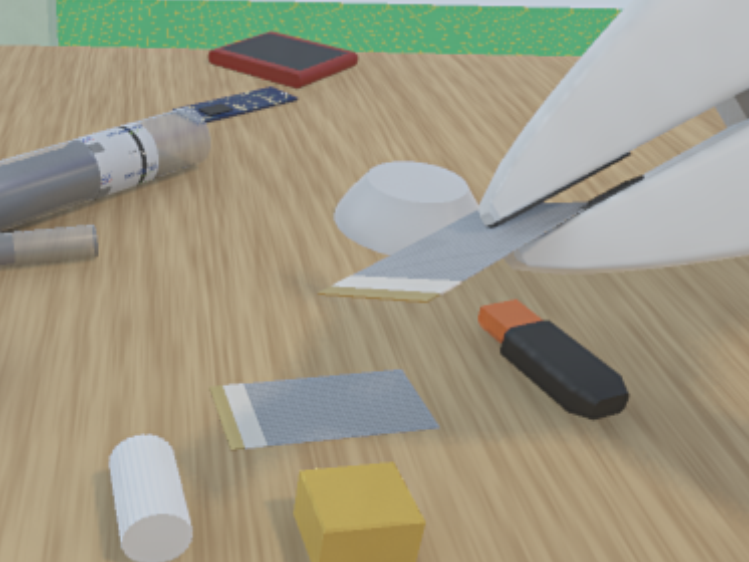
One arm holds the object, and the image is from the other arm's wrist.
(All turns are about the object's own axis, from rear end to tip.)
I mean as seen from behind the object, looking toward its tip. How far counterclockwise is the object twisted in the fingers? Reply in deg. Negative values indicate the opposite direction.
21

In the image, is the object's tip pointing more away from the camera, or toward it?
Toward

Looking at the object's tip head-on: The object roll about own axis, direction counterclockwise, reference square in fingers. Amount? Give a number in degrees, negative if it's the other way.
-21

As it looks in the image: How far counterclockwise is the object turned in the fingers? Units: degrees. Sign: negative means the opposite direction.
-21
